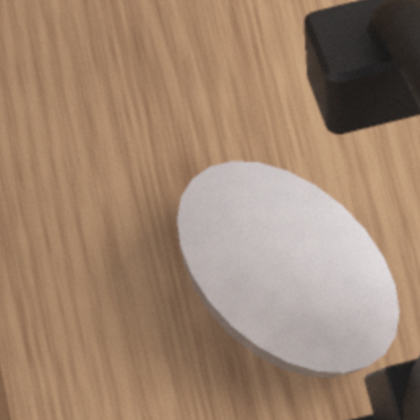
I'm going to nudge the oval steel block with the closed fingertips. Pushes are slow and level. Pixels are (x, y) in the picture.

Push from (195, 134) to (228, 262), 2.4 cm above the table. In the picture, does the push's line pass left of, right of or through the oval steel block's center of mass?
Left of it

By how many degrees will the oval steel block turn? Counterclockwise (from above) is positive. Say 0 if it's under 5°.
18
